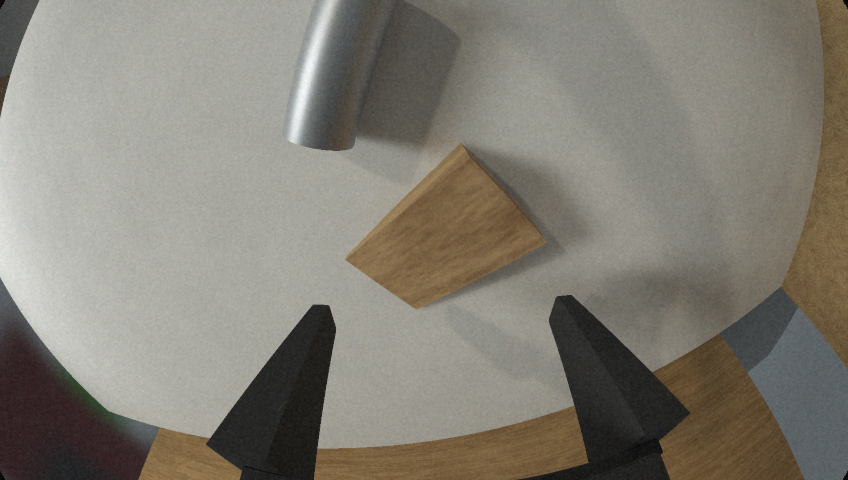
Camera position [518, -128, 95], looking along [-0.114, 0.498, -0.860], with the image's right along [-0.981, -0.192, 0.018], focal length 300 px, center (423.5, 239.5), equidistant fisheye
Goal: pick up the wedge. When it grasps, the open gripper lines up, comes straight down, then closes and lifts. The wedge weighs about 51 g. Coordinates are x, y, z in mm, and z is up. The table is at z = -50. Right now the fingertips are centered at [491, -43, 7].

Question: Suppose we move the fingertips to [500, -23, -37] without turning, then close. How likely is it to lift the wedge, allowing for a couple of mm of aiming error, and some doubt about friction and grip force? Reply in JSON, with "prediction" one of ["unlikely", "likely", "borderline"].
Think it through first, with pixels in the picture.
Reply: Open fingertips: [335, 283] and [499, 279]
Their height above the table: 13 mm
Way in: clear.
The fingers overlap it by 5 mm from their tips.
They meet a corner or a slope.
That's too steep for friction to hold.
Answer: {"prediction": "unlikely"}

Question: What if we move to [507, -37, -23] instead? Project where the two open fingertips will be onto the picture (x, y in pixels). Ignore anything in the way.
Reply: [315, 277] and [500, 272]

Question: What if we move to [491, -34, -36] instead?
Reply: [349, 271] and [519, 266]
